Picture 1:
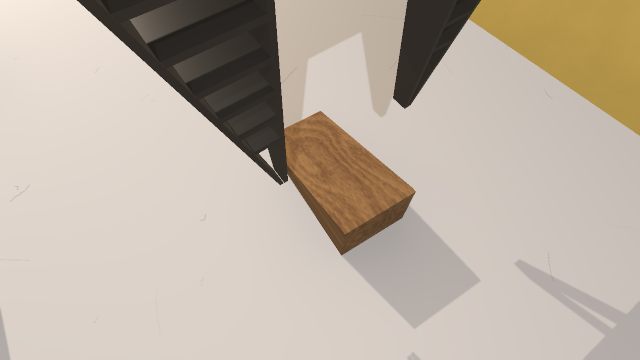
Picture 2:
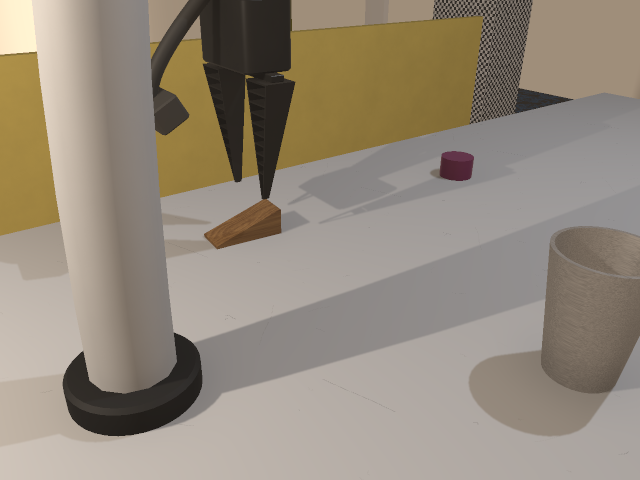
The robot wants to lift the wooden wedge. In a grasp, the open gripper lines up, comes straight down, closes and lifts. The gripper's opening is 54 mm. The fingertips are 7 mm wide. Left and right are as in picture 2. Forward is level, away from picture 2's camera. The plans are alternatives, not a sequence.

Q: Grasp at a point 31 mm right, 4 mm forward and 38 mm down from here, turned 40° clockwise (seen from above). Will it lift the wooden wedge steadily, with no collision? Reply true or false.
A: false

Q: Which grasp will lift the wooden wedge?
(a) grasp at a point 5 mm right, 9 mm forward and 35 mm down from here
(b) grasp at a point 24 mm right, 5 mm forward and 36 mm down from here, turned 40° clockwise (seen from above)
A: (a)

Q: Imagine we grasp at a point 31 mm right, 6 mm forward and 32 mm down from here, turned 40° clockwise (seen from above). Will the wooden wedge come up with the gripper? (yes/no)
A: no

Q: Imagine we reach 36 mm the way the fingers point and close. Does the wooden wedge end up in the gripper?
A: Yes.

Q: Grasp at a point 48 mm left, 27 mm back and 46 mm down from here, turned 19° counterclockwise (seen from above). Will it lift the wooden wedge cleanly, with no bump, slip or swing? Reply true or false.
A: false

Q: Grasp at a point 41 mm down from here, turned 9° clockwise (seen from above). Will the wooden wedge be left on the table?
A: No

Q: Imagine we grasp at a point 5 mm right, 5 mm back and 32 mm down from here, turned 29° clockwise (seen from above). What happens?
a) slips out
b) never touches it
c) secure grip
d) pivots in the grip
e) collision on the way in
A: e

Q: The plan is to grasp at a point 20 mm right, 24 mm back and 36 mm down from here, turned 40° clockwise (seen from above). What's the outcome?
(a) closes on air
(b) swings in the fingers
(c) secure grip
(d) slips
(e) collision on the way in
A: e

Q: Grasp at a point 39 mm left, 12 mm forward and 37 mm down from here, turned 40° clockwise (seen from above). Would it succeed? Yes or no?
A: No

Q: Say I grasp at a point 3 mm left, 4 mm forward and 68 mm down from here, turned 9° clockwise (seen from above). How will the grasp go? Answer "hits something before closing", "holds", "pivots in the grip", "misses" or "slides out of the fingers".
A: hits something before closing
